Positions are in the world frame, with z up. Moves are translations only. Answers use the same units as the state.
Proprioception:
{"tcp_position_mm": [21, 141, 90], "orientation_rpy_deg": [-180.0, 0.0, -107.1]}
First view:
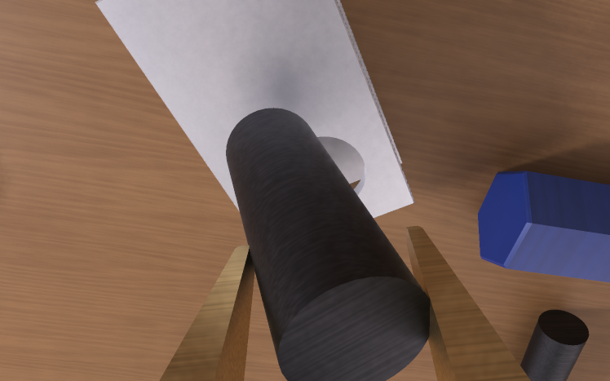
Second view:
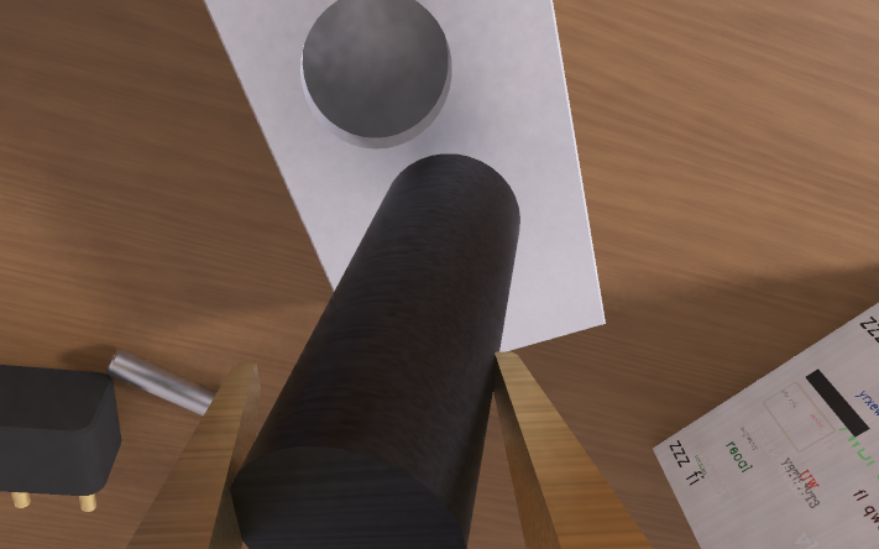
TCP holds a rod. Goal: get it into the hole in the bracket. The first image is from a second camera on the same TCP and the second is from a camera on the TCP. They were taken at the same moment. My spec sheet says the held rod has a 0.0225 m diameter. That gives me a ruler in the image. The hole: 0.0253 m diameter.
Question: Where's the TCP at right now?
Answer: [21, 141, 90]
